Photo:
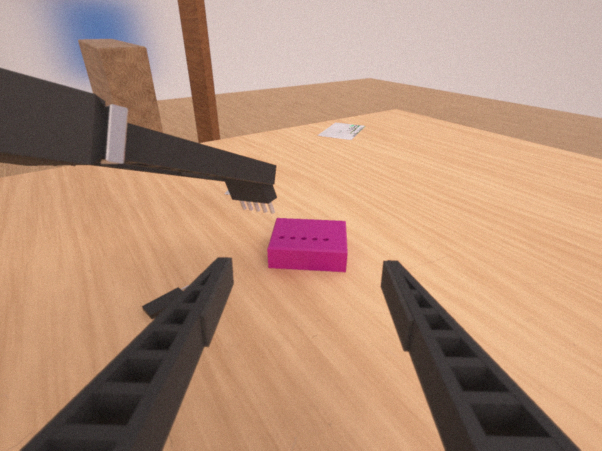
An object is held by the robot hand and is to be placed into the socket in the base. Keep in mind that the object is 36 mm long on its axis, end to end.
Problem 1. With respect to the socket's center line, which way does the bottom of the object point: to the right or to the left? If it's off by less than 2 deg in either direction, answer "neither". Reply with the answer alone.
Right
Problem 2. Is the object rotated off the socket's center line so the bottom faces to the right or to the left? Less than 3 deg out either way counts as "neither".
Right
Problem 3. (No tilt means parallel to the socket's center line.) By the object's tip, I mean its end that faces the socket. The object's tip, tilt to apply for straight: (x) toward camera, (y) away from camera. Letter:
y
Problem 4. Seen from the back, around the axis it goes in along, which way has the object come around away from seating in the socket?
Clockwise
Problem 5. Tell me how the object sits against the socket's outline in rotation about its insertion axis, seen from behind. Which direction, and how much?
Clockwise, 36 degrees
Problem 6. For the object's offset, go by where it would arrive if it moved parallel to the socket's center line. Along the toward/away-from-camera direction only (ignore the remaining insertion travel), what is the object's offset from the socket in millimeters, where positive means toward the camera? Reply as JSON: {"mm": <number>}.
{"mm": -12.0}
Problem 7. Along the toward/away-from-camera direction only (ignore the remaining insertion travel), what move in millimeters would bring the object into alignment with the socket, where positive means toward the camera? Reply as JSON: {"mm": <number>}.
{"mm": 12.0}
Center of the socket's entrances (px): [303, 238]
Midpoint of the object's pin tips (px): [258, 210]
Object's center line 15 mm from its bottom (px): [251, 192]
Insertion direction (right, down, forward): [0.00, 0.86, 0.51]
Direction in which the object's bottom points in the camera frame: [0.28, 0.85, 0.44]
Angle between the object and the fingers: 58 deg
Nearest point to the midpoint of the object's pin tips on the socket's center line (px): [303, 217]
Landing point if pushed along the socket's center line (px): [259, 230]
